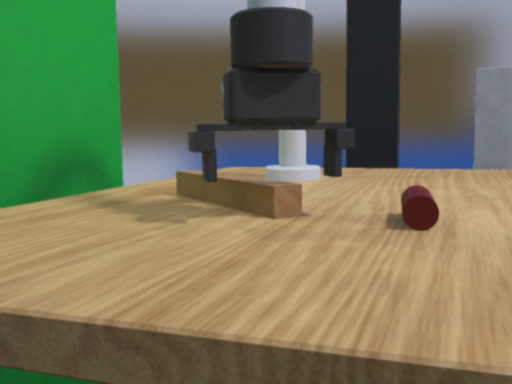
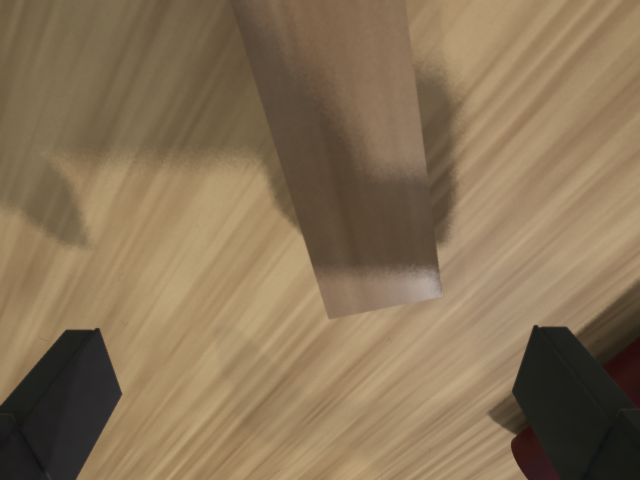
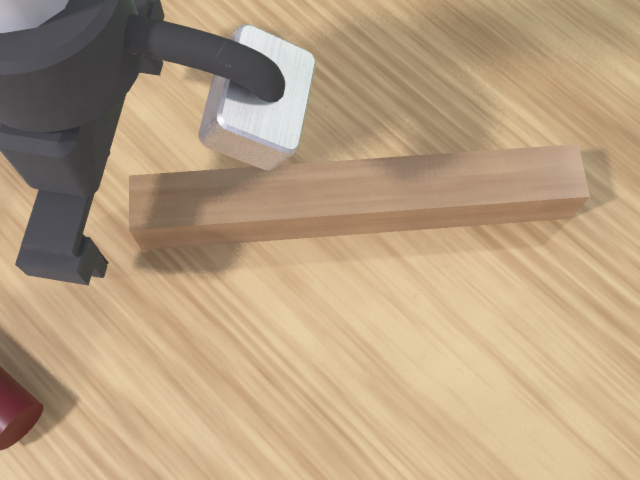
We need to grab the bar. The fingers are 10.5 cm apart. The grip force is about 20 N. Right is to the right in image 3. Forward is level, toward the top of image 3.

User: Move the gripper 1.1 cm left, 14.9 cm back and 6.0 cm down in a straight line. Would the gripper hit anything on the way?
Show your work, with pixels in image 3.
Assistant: Path of the gripper's tip: (113, 161) to (93, 476)
Height above the table: 3.8 cm to -2.3 cm
After 5.8 cm, a finger hits the bar at (147, 174).
Answer: Yes.
